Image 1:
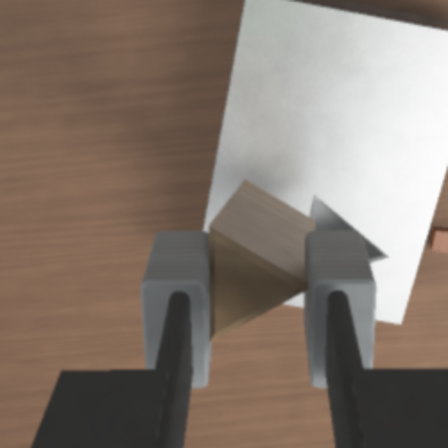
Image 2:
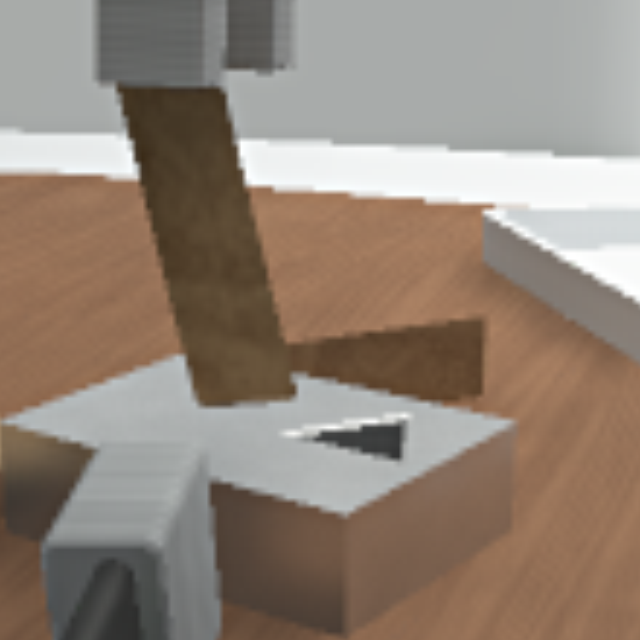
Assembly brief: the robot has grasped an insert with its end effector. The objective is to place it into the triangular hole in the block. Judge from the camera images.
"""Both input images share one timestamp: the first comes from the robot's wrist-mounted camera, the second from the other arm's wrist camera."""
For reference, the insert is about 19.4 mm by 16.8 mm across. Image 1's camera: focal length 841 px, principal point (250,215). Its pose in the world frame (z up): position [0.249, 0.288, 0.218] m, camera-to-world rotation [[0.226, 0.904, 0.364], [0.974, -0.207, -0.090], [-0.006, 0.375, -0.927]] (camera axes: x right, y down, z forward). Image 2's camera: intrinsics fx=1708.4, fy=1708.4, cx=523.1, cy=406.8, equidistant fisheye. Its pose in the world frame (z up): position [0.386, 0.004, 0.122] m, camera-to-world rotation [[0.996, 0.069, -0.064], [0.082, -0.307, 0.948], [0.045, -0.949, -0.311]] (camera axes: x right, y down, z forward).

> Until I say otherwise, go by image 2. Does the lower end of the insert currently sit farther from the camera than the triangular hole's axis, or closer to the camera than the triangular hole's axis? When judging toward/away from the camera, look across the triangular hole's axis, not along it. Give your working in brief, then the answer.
Image 2: tip at (262,395), triangular hole at (364,435)
Image 1: tip at (268,219), triangular hole at (332,247)
Let g be the gap along the axis, d the offset away from image 2's camera, and s the offset to the right in image 2
s ≈ -17.8 mm
In image 2 it looks 6.6 mm out along the axis: 0.94 g + 0.33 d + 0.01 s = 6.6
In image 1 it looks -13.5 mm across the axis (right is positive): 0.98 d + 0.2 s = -13.5
Solving: g = 10.8 mm, d = -10.1 mm
=> Closer

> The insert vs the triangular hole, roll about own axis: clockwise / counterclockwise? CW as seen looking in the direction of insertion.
Counterclockwise

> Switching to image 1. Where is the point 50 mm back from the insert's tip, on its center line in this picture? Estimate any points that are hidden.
(251,263)

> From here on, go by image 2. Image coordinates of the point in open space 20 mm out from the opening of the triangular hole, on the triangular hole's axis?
(366,327)

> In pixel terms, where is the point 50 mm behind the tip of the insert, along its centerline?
(192,108)

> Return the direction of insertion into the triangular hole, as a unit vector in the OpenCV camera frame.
[-0.05, 0.95, 0.31]

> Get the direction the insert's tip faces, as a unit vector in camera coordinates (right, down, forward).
[0.19, 0.93, 0.31]

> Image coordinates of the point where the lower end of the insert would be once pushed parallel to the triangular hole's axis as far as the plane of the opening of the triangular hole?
(262,454)

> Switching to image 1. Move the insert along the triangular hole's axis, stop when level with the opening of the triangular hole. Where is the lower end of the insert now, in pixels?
(267,203)

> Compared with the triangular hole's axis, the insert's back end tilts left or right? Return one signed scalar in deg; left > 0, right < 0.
2

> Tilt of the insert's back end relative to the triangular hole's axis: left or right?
Left
